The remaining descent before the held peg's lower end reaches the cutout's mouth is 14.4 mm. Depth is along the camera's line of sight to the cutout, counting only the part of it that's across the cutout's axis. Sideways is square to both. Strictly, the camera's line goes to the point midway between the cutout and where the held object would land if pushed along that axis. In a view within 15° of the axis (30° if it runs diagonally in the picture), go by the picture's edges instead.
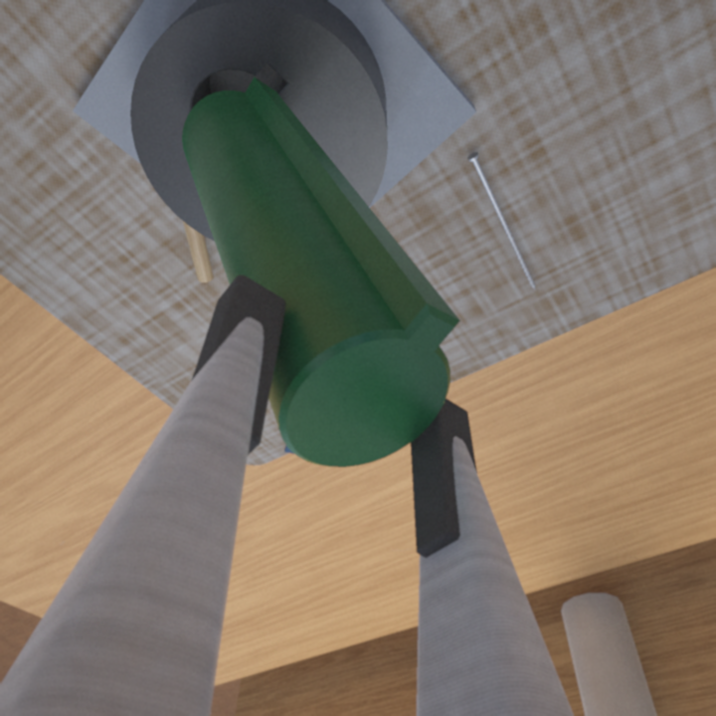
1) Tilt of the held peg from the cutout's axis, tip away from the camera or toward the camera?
away
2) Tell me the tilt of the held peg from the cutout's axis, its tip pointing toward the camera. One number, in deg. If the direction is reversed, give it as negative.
-12
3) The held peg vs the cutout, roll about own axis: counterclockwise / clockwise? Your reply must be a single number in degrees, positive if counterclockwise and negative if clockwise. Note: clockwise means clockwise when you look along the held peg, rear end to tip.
+6
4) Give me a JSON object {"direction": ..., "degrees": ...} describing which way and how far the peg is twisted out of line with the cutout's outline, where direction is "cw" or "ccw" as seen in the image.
{"direction": "ccw", "degrees": 6}
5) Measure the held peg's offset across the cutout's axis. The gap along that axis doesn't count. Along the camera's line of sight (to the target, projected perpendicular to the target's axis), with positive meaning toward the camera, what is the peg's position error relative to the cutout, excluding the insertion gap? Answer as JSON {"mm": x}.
{"mm": -1.0}
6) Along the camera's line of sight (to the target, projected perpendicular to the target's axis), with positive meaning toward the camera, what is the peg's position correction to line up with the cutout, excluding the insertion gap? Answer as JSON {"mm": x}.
{"mm": 1.0}
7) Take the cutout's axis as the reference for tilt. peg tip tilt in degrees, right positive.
-17
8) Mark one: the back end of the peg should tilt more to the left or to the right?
left
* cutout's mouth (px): (238, 119)
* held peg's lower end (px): (231, 140)
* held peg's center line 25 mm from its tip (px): (246, 169)
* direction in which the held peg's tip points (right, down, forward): [-0.33, -0.61, 0.72]
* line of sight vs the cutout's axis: 24 degrees
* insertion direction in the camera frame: [0.02, -0.67, 0.74]
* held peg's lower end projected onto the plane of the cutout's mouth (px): (238, 123)
